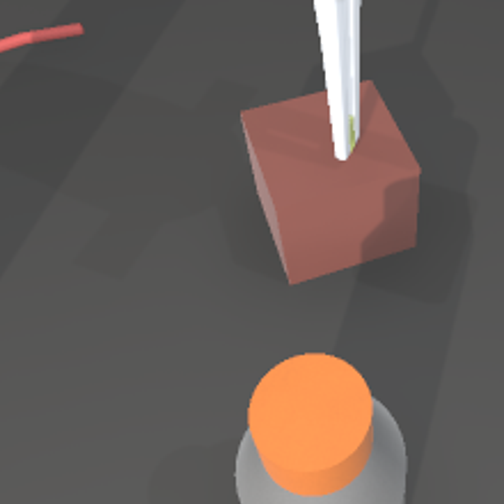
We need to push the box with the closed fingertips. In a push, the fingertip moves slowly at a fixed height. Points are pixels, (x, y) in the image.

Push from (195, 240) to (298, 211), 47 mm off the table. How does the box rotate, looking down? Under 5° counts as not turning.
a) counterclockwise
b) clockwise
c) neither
a
